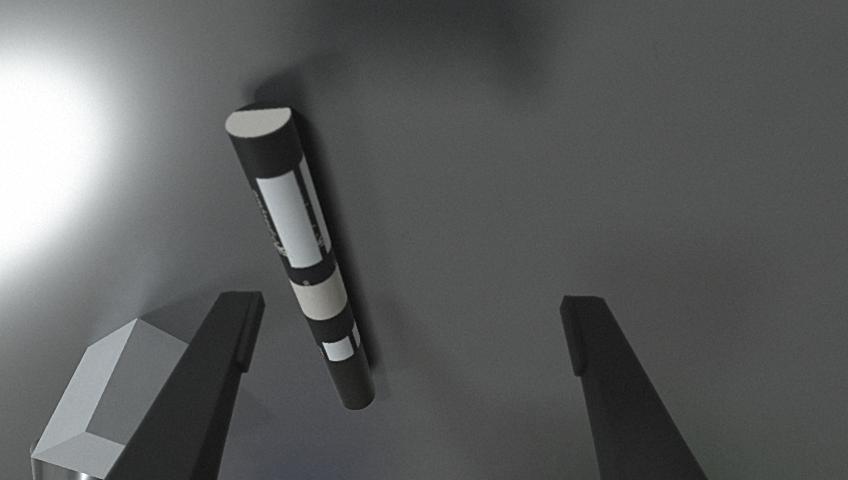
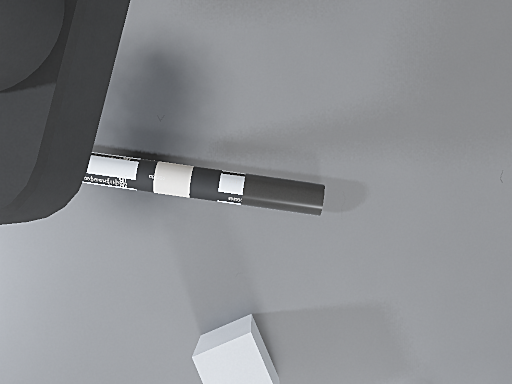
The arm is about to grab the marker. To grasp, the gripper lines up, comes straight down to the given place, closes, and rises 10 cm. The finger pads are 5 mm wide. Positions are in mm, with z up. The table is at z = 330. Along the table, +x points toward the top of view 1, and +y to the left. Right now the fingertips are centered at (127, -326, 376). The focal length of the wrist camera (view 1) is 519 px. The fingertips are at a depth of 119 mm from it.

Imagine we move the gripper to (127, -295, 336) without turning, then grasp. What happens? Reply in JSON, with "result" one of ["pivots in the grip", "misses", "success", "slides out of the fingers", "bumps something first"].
{"result": "success"}

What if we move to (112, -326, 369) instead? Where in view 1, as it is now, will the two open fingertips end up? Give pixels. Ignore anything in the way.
(282, 312) and (545, 316)

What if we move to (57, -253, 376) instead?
(85, 431) and (296, 432)
